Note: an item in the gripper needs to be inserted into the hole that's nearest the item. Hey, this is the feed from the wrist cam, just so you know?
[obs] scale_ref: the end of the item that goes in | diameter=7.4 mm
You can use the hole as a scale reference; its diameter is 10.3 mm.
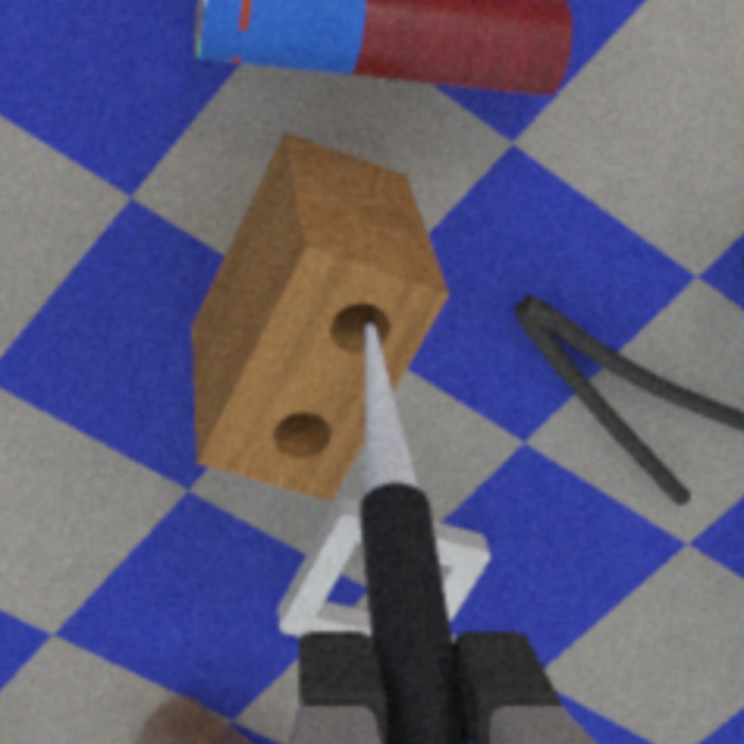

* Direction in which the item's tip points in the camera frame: [0.00, -0.45, 0.89]
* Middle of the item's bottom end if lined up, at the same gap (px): x=368, y=363
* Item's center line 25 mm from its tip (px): x=384, y=431
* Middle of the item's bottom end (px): x=370, y=328
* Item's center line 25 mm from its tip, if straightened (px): x=395, y=429
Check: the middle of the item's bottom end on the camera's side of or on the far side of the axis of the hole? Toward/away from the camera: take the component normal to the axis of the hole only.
Camera's side
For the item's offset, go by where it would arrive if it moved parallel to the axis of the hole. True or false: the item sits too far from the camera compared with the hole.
False
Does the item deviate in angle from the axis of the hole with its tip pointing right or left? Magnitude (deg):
4 degrees right
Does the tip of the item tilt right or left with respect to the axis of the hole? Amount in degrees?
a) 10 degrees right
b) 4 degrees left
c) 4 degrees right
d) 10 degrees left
c
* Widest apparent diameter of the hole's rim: 61 px
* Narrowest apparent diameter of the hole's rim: 49 px
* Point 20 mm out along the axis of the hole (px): x=377, y=403
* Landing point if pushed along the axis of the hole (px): x=362, y=294
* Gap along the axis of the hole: 0.0098 m
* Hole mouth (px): x=360, y=328
